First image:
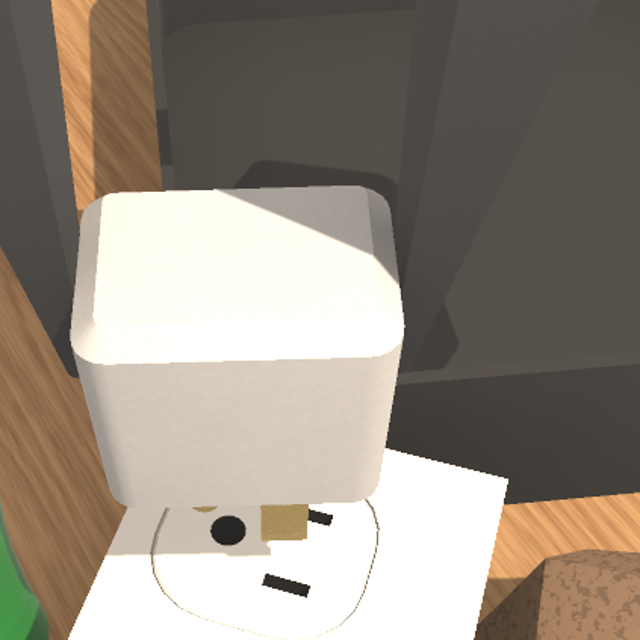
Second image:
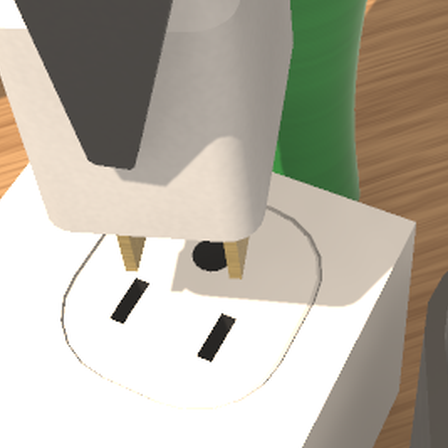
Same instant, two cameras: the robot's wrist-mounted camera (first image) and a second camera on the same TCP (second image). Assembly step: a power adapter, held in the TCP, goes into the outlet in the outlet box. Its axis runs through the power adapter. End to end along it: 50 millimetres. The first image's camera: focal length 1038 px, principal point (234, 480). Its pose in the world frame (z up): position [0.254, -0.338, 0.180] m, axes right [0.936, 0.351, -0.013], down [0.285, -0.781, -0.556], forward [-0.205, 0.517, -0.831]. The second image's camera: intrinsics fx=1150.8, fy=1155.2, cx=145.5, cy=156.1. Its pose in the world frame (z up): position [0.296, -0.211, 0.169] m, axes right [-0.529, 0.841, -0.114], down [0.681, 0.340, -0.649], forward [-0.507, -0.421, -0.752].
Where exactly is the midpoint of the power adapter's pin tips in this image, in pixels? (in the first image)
(246, 498)

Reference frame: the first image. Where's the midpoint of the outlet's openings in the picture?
(265, 540)

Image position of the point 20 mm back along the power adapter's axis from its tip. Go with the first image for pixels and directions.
(242, 418)

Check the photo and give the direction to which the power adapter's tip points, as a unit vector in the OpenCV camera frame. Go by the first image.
[0.03, 0.52, 0.85]

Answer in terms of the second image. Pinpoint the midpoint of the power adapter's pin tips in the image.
(195, 222)

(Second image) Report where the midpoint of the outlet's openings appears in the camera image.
(191, 288)

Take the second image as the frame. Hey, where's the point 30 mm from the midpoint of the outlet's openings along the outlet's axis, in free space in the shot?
(168, 134)

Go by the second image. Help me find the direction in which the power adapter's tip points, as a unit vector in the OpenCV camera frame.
[0.15, 0.67, 0.73]

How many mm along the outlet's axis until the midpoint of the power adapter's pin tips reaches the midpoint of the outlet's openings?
10 mm

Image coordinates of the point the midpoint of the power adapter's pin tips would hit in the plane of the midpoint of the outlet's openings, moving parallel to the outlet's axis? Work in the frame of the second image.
(201, 271)

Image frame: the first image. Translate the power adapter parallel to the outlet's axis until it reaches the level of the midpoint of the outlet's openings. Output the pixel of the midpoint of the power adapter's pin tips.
(246, 535)

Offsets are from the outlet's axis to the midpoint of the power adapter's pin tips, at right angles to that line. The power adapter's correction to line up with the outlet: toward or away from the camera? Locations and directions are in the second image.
Toward

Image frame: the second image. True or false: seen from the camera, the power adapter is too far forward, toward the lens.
False

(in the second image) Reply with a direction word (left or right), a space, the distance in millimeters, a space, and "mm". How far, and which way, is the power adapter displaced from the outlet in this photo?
right 2 mm

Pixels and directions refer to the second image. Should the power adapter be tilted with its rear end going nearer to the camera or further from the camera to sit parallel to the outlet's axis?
Nearer

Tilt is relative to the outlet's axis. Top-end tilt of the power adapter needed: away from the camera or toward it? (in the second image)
The top end needs tilting 2° toward the camera.

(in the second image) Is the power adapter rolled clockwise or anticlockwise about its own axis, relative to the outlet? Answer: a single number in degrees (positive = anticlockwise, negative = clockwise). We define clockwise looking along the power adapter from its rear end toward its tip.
19

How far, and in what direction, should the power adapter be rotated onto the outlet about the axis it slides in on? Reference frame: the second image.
19 degrees clockwise

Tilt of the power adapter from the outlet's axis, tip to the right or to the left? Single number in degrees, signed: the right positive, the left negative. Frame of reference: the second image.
2
